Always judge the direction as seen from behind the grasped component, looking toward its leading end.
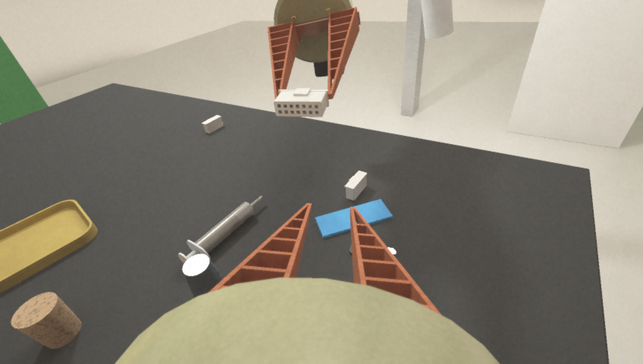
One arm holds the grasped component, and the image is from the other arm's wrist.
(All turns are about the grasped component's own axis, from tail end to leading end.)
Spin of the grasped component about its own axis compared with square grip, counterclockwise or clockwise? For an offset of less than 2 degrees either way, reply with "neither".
Counterclockwise
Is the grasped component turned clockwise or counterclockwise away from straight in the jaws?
Counterclockwise
